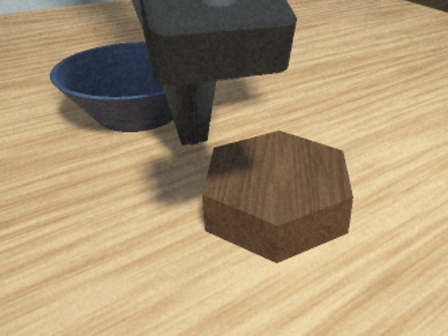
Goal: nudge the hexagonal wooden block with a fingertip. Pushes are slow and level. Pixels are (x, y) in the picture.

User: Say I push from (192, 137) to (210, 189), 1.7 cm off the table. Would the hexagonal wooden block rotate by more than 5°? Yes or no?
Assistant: Yes

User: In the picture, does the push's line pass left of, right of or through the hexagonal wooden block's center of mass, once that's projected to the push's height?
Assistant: Left of it

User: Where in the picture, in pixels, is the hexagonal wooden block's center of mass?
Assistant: (278, 188)
